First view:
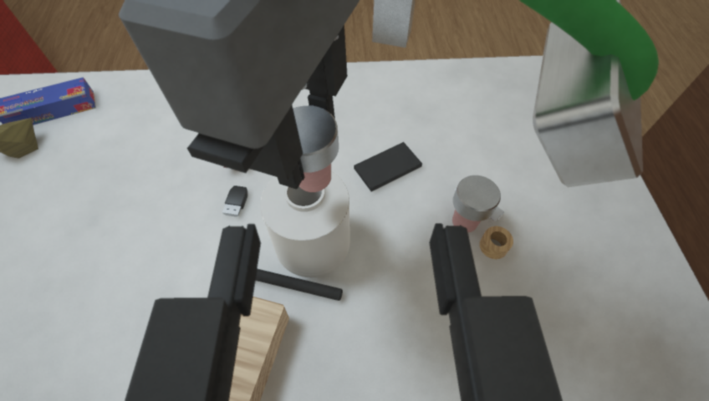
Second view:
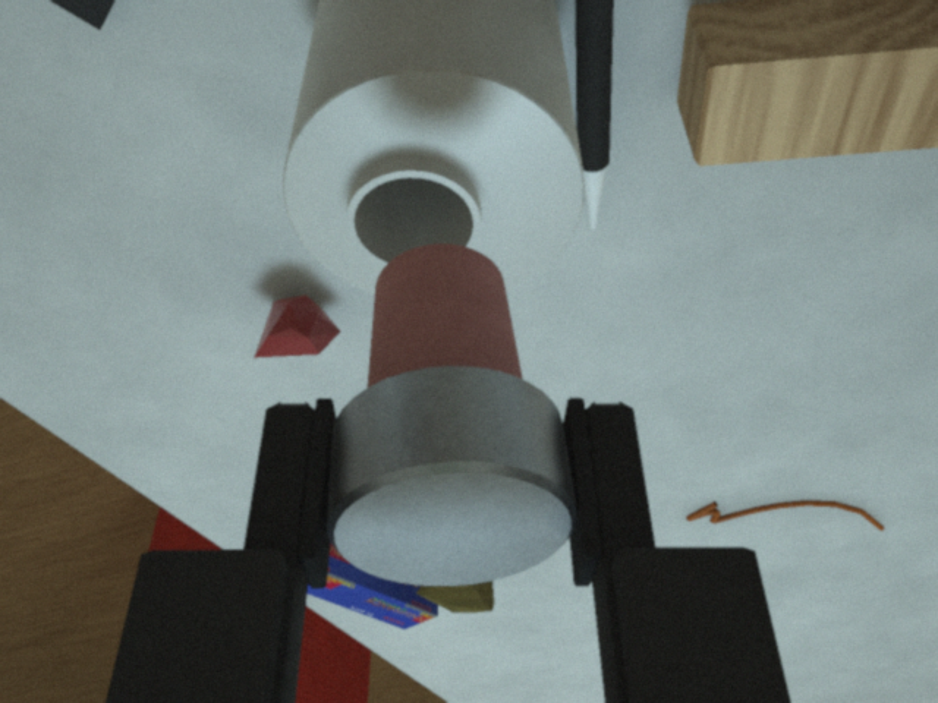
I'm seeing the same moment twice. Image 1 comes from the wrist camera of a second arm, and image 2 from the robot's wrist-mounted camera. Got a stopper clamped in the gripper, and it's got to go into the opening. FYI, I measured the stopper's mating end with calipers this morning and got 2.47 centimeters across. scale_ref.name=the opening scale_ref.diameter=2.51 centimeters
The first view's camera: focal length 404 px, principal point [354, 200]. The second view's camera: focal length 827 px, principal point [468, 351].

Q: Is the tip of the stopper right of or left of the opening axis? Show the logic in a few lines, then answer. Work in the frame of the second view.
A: Tip at [440, 291], opening at [413, 225]
Gap along the axis ≈ 31.6 mm
Pushed straight in, it lands at [441, 177]
Its miss has a component of 26.4 px right
Scale that way ≈ 4.89 px/mm
Offset = 26.4 / 4.89 = 5.4 mm
Final answer: right
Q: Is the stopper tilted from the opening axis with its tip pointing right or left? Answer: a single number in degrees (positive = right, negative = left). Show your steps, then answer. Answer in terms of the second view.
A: Tip at [440, 291]
30 mm back along its center line: [447, 433]
If it were straight, that would be at [438, 434]
The difference has a component of 9.7 px right
At about 6.61 px/mm, that's 9.7 / 6.61 = 1.5 mm
Its tail end leans asin(1.5 / 30) = 3° that way, so its tip points left
Final answer: -3
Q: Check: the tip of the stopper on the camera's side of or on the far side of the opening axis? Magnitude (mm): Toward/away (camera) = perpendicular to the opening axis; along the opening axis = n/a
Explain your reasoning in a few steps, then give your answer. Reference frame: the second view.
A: The second view: tip at [440, 291], opening at [413, 225]
The first view: tip at [313, 176], opening at [304, 191]
Let g be the gap along the axis, d the offset away from the second view's camera, and s the offset to the right in the second view
s ≈ 5.4 mm
In the second view it looks 11.2 mm out along the axis: 0.66 g + 0.75 d - 0.02 s = 11.2
In the first view it looks 7.3 mm across the axis (right is positive): -0.81 d - 0.58 s = 7.3
Solving: g = 31.8 mm, d = -12.9 mm
Final answer: camera's side, 12.9 mm
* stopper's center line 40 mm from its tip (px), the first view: [306, 136]
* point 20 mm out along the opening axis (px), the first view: [301, 174]
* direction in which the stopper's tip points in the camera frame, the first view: [0.01, 0.49, 0.87]
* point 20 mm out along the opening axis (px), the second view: [410, 293]
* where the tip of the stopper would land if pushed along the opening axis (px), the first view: [317, 203]
